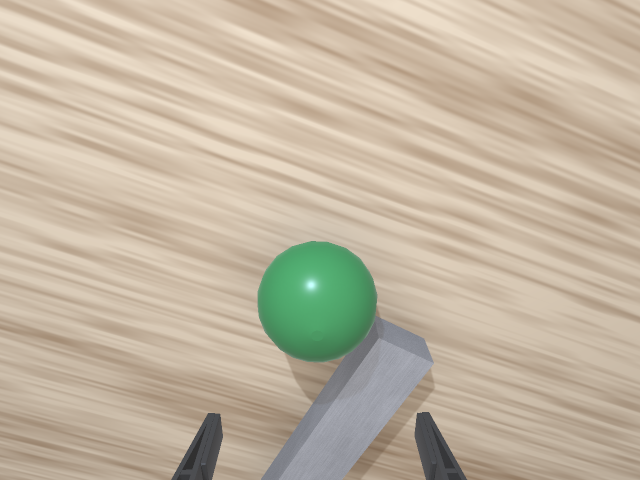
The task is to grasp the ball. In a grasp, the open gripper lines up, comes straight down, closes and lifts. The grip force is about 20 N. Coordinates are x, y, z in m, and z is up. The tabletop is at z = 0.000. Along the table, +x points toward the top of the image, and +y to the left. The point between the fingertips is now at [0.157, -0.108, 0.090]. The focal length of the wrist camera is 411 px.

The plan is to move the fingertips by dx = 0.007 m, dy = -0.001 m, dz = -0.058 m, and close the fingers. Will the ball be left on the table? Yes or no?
No
